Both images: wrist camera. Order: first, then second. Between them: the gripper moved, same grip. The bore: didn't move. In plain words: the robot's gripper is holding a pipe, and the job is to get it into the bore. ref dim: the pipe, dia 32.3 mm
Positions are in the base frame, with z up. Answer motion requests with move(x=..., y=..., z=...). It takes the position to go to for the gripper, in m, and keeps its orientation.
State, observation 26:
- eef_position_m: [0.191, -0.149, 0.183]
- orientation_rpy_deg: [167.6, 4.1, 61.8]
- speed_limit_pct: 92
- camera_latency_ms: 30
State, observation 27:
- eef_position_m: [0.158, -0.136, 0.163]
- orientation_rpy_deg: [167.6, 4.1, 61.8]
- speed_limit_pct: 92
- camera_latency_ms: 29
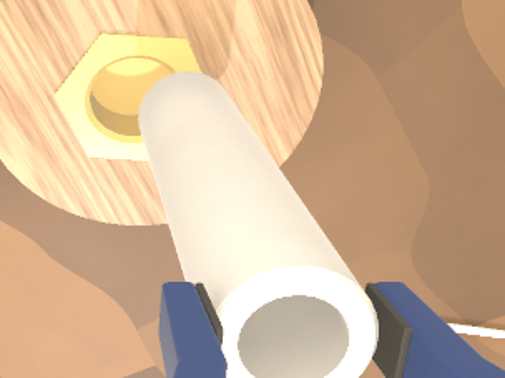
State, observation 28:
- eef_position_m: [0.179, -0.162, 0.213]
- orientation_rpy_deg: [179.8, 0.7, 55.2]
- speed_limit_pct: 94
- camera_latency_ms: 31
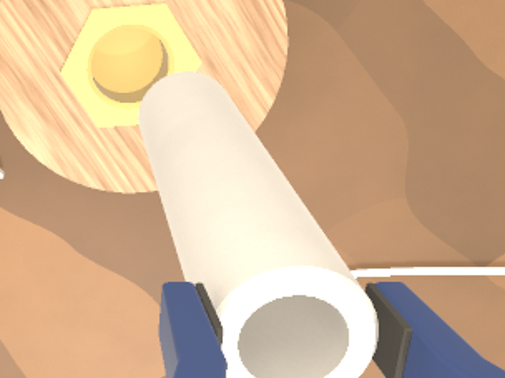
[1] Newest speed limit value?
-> 94%
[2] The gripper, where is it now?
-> [0.179, -0.162, 0.213]
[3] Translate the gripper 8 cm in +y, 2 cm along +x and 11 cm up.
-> move(x=0.199, y=-0.082, z=0.323)
